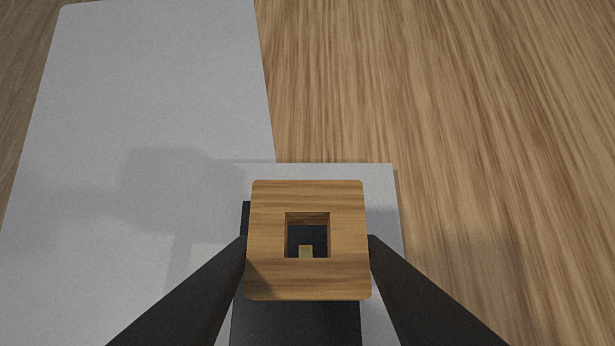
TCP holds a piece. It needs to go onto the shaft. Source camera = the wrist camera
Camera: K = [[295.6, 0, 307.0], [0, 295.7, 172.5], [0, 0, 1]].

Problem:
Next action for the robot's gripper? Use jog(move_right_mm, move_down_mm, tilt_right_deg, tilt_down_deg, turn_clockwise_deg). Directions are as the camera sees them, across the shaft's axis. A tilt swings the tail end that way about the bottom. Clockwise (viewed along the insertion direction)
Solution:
jog(-1.0, 0.4, 0, 0, 0)
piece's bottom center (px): x=307, y=244
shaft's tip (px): x=305, y=251
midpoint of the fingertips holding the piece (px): x=307, y=239
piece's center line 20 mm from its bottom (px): x=307, y=234
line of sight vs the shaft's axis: 10.0°
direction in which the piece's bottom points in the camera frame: [0.00, 0.42, 0.91]
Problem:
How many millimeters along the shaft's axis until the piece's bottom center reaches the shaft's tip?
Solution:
Can't tell exactly when looking along the axis: about 8 to 25 mm. A look from the side would help.
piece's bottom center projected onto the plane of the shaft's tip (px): x=307, y=251
